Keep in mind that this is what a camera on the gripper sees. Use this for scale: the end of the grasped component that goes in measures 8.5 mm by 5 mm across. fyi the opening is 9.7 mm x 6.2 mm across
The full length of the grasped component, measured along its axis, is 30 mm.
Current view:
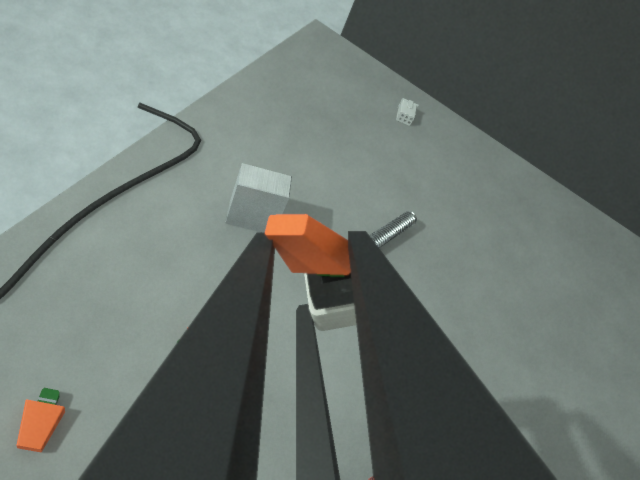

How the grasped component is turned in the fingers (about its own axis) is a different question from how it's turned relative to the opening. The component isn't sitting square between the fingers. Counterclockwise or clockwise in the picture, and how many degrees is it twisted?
Clockwise, 13.9°
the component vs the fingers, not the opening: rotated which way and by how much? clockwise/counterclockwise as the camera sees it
clockwise, 13.9°
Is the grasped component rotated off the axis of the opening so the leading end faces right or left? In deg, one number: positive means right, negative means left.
+17.8
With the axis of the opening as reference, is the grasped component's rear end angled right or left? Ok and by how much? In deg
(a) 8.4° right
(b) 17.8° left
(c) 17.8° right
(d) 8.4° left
b
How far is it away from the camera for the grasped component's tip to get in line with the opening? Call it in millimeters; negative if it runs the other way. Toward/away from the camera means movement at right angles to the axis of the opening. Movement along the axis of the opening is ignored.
+1.7
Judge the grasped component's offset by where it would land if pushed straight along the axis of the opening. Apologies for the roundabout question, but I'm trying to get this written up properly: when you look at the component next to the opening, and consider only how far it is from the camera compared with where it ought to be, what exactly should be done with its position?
Move it farther from the camera
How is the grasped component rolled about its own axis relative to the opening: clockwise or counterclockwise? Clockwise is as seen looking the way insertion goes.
Clockwise
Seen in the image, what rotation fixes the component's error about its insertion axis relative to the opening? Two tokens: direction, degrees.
anticlockwise 21.2
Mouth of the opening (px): x=335, y=271
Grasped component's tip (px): x=334, y=269
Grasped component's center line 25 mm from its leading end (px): x=294, y=232
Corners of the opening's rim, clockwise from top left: x=318, y=265, x=350, y=259, x=353, y=277, x=321, y=283
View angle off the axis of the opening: 27.2°
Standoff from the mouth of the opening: 4.8 mm
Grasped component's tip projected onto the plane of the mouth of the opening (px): x=336, y=276
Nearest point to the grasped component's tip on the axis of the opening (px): x=334, y=264
